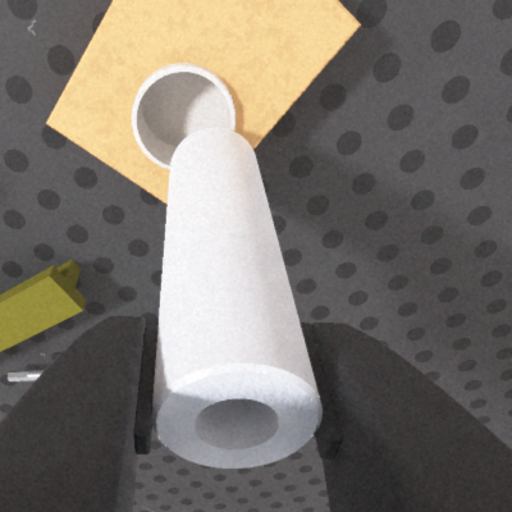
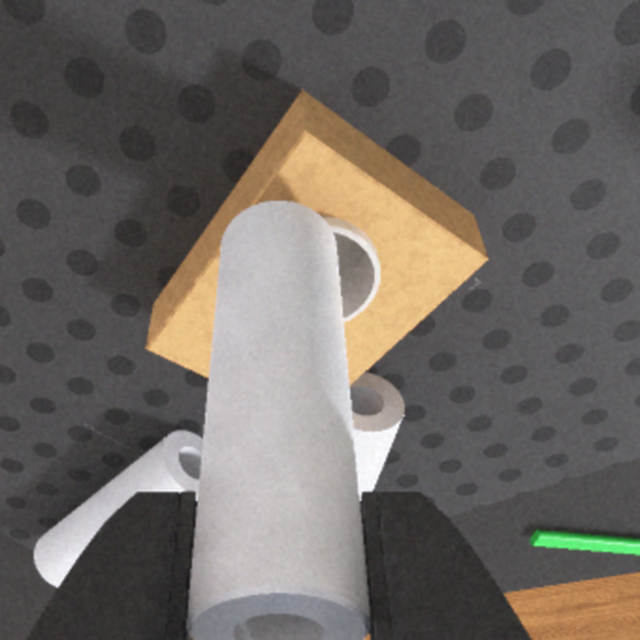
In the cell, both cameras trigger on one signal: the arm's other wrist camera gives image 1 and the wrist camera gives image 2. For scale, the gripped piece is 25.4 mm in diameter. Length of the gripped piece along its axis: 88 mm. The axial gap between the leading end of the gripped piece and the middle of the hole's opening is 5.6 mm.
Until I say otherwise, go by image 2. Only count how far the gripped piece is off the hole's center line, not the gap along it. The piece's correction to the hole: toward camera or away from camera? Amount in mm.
Away from camera, 11.9 mm.
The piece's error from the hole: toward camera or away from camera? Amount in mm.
Toward camera, 11.9 mm.
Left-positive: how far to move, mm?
-8.6 mm
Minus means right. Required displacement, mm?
-8.6 mm
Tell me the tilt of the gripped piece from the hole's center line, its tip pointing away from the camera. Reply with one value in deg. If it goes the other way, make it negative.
0
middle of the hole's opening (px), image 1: (183, 123)
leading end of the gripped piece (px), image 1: (213, 171)
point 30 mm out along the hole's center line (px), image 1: (182, 167)
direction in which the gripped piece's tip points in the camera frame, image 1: [0.01, -0.65, 0.76]
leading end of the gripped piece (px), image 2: (278, 253)
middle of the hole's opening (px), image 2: (317, 280)
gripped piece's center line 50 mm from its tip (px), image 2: (278, 424)
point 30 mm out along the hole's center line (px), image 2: (322, 369)
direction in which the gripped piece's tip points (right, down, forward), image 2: [0.00, -0.77, 0.63]
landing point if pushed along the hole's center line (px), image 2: (278, 238)
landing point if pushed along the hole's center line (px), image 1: (212, 163)
